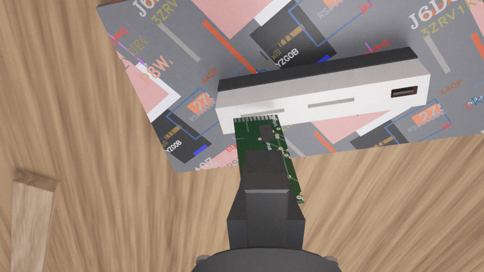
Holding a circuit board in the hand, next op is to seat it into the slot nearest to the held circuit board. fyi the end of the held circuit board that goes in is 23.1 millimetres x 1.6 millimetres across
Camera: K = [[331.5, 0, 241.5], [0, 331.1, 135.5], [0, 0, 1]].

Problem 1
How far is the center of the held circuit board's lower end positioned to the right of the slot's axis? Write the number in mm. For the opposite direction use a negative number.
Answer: -3.8
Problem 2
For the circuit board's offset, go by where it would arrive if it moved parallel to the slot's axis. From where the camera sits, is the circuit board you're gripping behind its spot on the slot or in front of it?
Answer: In front
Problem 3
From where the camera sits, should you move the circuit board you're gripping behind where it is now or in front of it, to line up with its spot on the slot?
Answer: Behind
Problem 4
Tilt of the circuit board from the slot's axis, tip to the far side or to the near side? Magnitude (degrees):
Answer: 1° to the far side
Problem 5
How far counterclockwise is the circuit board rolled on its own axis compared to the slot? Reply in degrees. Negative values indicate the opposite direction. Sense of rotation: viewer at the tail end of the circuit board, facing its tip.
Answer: -10
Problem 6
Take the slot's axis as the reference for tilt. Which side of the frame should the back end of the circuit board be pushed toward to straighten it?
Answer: Left
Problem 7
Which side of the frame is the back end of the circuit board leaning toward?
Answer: Right
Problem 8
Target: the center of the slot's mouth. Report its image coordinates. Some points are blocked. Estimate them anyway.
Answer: (262, 113)
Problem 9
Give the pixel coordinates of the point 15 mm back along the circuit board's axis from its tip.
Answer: (259, 134)
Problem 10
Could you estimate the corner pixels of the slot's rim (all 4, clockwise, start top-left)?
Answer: (240, 115), (283, 108), (284, 111), (241, 118)
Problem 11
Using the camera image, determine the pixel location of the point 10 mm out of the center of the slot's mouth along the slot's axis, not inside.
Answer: (262, 124)
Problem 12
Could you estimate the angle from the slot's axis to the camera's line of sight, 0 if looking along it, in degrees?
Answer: 35
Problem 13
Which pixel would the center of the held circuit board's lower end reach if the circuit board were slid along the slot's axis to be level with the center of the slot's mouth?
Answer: (255, 110)
